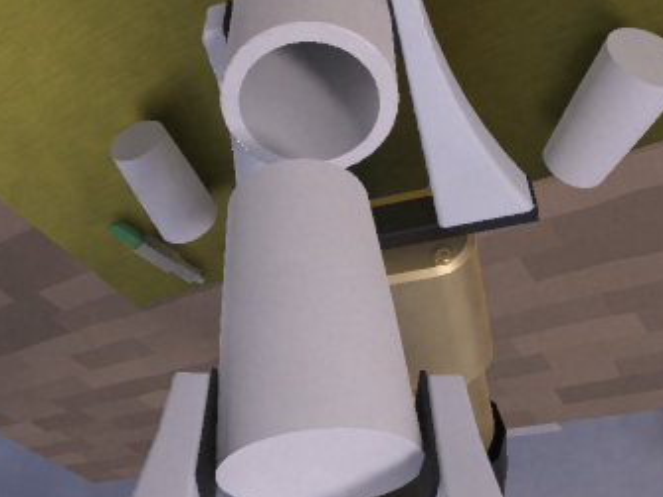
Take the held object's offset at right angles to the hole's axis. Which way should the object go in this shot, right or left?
It should go right.
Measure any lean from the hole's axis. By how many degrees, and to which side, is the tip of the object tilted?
5.3° to the left
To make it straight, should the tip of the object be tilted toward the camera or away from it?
The tip should be tilted 4.2° away from the camera.
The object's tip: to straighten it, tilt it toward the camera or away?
Away, by 4.2°.
